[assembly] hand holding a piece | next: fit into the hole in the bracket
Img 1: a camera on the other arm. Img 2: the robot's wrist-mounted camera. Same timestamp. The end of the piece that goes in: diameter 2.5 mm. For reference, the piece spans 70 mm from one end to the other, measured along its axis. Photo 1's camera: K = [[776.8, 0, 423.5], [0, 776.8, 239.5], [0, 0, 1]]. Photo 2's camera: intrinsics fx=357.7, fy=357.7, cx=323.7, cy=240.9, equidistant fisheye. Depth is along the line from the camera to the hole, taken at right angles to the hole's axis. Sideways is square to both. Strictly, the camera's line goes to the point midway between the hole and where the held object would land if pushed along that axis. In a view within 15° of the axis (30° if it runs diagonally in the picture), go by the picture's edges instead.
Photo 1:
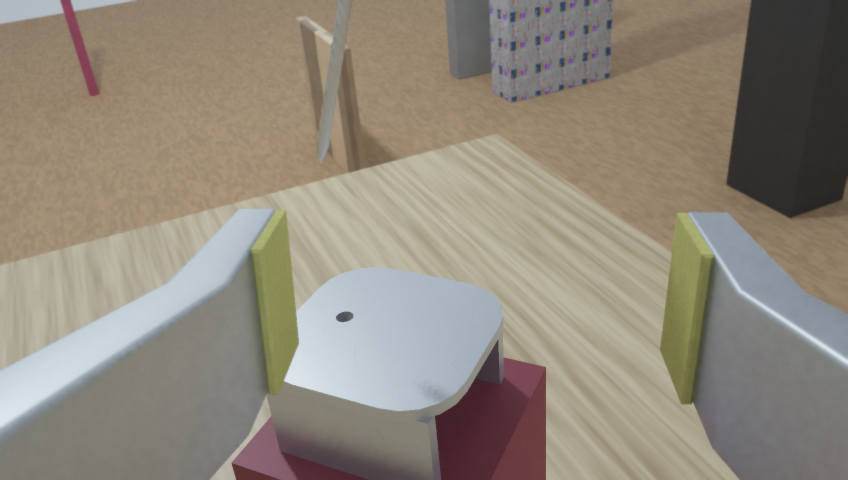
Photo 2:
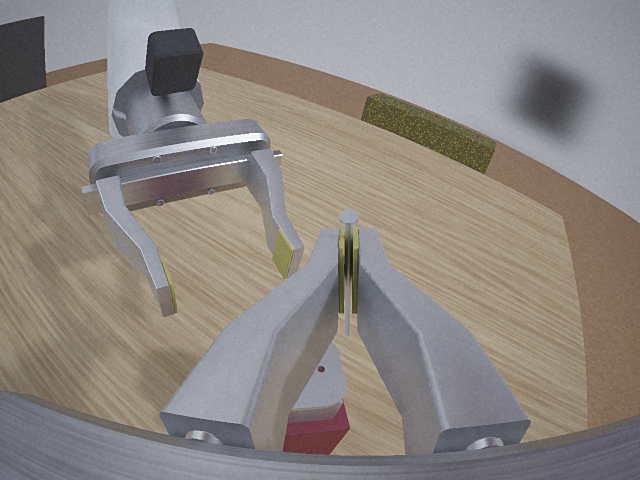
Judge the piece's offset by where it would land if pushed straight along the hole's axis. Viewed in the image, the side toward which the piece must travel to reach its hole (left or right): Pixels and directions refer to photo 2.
Left
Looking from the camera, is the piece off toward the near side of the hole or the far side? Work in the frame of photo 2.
Near side
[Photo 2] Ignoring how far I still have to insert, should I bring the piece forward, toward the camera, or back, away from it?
I should bring it back.
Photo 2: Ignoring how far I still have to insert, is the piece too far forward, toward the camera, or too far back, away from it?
It's too far forward.
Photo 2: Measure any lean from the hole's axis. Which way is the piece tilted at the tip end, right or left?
Right
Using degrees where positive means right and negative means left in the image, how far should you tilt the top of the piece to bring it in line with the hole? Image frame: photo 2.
11°
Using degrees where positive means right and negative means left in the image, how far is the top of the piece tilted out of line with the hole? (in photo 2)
-11°
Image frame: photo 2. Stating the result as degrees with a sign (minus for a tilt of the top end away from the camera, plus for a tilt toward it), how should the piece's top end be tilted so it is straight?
-13°
